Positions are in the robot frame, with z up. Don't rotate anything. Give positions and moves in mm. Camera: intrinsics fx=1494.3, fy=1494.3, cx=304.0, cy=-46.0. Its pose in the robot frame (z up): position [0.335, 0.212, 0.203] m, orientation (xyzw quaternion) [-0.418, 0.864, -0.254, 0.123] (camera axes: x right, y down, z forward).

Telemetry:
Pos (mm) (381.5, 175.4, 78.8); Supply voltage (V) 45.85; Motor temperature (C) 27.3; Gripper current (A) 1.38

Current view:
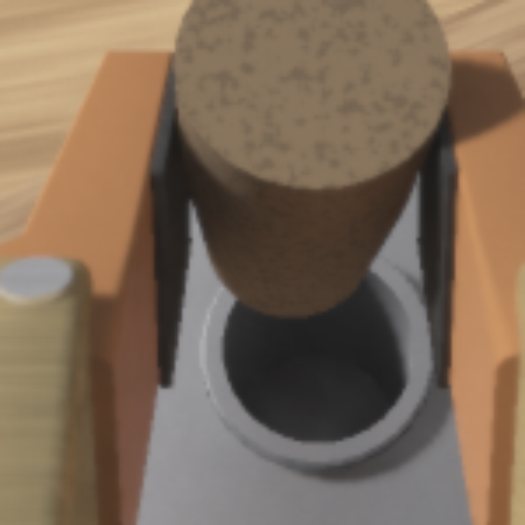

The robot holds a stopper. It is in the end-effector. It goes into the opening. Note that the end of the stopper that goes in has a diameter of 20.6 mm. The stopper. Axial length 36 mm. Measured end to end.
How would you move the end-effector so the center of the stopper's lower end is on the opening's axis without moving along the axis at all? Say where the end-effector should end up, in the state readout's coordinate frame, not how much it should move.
(376.4, 175.7, 78.8)
